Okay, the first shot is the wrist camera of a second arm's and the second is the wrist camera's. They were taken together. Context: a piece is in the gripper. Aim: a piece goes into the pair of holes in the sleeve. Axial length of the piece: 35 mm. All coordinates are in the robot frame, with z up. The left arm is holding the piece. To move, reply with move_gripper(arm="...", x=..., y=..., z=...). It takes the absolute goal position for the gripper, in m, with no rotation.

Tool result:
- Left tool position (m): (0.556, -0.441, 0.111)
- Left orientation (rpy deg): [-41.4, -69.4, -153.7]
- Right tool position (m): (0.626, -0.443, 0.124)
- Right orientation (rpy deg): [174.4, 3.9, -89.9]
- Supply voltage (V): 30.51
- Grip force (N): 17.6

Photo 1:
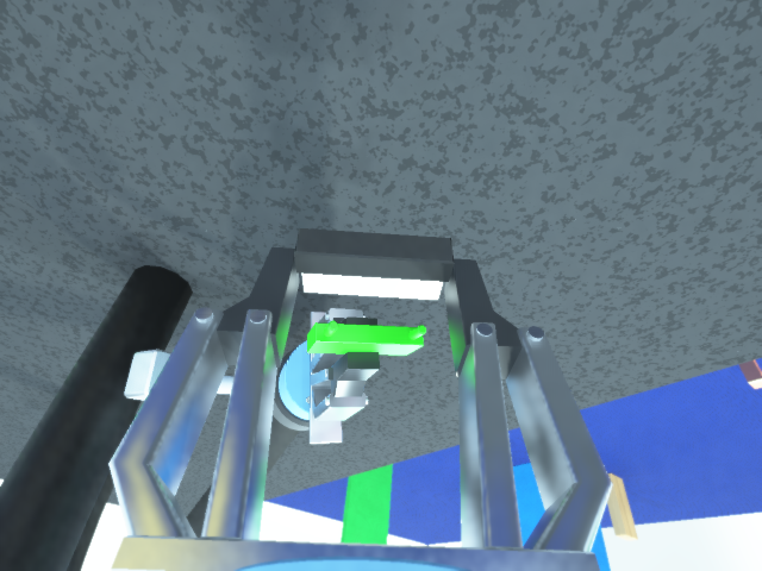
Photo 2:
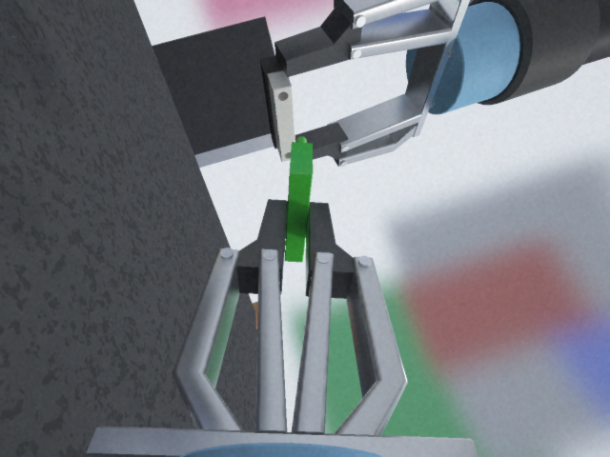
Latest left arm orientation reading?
[-41.4, -69.4, -153.7]

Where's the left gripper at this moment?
(0.556, -0.441, 0.111)
